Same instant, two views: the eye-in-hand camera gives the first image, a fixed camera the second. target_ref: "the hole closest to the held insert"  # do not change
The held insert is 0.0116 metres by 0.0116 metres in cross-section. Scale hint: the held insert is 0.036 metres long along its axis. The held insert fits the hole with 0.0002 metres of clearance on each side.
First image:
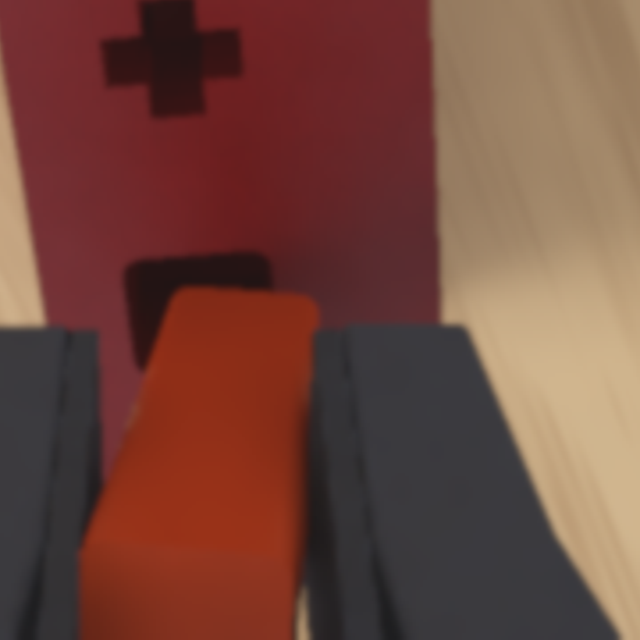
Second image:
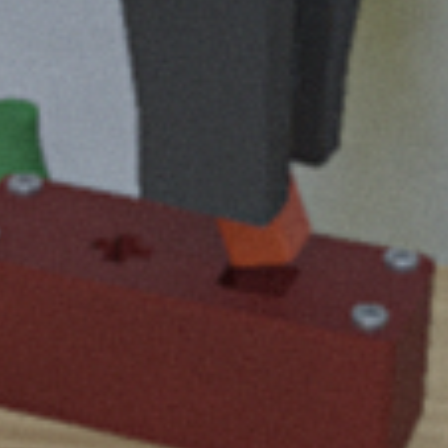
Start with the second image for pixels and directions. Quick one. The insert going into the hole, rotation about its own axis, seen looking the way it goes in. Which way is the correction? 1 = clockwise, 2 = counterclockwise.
2
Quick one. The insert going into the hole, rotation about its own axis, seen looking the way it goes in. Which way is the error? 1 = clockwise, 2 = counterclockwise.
1
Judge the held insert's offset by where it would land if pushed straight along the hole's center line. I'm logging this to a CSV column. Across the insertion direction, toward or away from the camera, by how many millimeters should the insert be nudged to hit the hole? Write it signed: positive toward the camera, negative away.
3
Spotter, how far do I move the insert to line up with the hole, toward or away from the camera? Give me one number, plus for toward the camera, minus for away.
+3 mm
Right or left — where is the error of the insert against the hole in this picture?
Right
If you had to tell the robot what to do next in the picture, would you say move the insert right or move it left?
I'd say move it left.
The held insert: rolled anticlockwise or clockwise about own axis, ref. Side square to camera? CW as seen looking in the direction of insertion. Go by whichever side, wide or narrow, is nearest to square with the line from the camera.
clockwise
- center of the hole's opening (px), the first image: (201, 314)
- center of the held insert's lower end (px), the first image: (243, 363)
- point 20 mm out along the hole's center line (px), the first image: (203, 521)
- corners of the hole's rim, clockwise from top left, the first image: (119, 260), (270, 248), (281, 366), (135, 377)
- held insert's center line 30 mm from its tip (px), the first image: (196, 589)
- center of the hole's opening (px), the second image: (258, 276)
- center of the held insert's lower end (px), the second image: (272, 246)
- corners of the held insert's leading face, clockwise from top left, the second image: (254, 230), (315, 225), (291, 262), (229, 266)
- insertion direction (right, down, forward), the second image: [-0.02, 0.95, 0.31]
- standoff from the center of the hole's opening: 4 mm
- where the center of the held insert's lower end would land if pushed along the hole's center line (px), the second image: (271, 269)
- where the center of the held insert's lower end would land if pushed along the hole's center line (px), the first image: (241, 323)
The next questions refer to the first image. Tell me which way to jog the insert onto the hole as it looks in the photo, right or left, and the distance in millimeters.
Left, 3 millimeters
